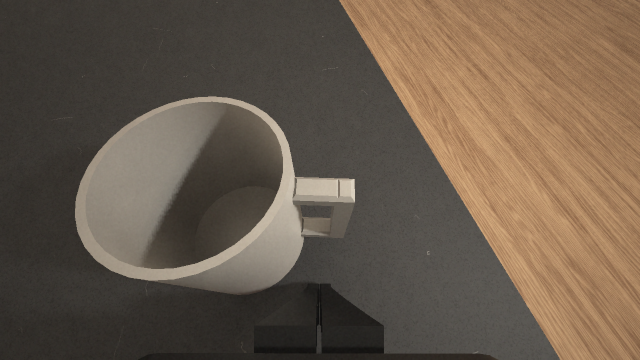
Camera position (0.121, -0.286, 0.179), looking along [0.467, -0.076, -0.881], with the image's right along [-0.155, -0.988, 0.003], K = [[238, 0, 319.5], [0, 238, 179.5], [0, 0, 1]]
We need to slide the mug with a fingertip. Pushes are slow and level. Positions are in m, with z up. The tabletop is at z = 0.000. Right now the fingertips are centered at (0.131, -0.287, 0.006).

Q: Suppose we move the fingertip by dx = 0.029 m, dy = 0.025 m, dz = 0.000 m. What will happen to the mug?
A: It slides along with almost no turn.

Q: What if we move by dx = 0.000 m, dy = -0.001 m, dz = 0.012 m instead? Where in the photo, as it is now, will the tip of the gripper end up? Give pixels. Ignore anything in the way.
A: (320, 290)

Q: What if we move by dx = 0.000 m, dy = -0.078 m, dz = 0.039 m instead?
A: (462, 263)
